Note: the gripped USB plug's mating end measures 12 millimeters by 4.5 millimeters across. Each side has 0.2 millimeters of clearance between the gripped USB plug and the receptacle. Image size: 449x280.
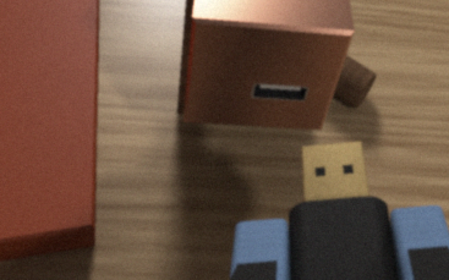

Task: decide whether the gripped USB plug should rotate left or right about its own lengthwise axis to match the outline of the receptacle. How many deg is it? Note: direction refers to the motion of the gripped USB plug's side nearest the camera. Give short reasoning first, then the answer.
Across its tip, its midline runs from (302, 151) to (362, 146)
Matched to the receptacle, that would run from (302, 147) to (361, 150)
So it's rolled about 15° left
=> right, 15°
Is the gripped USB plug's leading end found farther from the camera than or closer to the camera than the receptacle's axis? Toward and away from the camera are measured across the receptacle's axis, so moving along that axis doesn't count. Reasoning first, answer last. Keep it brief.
Tip at (332, 149), receptacle at (279, 92)
Gap along the axis ≈ 21.6 mm
Pushed straight in, it lands at (324, 61)
Its miss has a component of 28.0 px closer to the camera
Scale that way ≈ 2.69 px/mm
Offset = 28.0 / 2.69 = 10.4 mm
=> closer
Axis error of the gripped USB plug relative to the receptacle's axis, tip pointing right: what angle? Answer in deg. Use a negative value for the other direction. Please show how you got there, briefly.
Tip at (332, 149)
20 mm back along its center line: (342, 256)
If it were straight, that would be at (342, 256)
The difference has a component of 0.0 px left
At about 5.8 px/mm, that's 0.0 / 5.8 = 0.0 mm
Its tail end leans asin(0.0 / 20) = 0° that way
=> 0
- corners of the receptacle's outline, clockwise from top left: (255, 84), (307, 87), (303, 100), (252, 96)
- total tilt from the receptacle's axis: 0°
